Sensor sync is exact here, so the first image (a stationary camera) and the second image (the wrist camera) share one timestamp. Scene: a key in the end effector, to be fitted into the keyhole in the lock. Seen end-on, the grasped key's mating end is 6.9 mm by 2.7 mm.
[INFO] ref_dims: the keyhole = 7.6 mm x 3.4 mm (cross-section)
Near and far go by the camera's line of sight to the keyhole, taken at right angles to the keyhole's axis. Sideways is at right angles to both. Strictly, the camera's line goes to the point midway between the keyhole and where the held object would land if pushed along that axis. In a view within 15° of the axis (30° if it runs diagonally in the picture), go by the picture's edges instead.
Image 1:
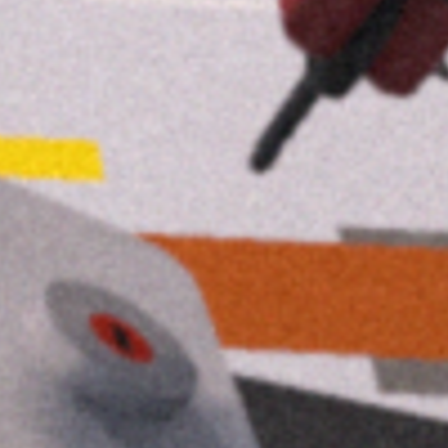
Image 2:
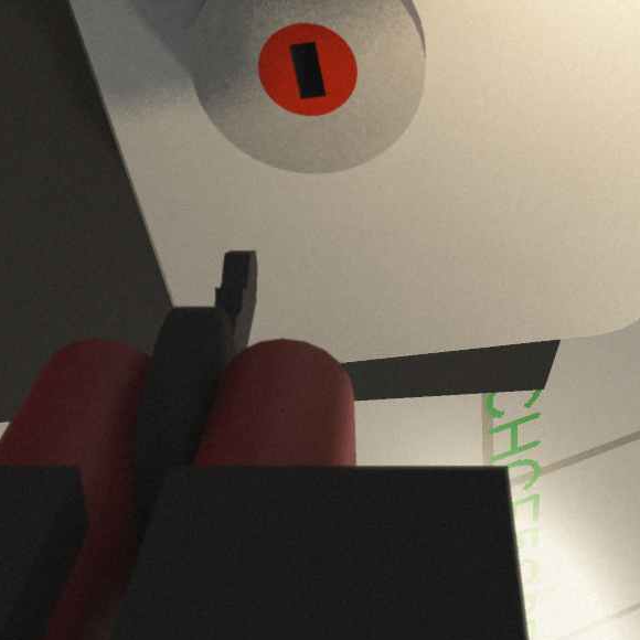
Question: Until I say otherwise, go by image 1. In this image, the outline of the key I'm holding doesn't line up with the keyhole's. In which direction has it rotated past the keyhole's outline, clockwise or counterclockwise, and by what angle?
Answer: Clockwise, 8°.
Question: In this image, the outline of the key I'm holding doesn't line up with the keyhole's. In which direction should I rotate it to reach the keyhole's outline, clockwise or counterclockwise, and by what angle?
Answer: Counterclockwise, 8°.
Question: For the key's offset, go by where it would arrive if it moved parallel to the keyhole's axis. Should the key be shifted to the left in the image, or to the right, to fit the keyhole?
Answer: It should be shifted to the left.
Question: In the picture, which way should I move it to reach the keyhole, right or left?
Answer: left
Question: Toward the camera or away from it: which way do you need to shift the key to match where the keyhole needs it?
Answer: Toward
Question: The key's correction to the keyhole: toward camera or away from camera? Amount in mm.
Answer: Toward camera, 6 mm.
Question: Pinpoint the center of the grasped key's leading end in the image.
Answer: (254, 169)
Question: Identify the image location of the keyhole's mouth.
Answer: (121, 338)
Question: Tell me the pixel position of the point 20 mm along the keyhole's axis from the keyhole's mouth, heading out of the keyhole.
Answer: (184, 247)
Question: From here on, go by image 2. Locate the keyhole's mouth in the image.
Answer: (307, 70)
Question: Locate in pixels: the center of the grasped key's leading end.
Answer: (244, 258)
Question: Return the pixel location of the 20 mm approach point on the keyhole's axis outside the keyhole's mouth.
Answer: (293, 144)
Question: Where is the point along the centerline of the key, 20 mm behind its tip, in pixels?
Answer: (216, 382)
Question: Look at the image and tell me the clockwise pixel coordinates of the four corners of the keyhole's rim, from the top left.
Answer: (288, 44), (315, 41), (326, 95), (301, 99)
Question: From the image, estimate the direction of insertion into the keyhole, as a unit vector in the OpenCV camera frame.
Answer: [0.00, -0.62, 0.79]
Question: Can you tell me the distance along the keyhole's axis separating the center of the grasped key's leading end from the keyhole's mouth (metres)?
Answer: 0.036 m
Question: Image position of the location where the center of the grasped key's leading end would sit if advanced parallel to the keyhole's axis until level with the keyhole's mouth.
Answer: (279, 105)
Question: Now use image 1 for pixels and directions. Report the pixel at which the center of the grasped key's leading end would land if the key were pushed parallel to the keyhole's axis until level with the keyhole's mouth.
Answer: (140, 334)
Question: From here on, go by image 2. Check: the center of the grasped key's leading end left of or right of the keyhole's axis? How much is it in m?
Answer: Left, 0.003 m
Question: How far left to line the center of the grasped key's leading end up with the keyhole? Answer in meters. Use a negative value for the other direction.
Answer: -0.003
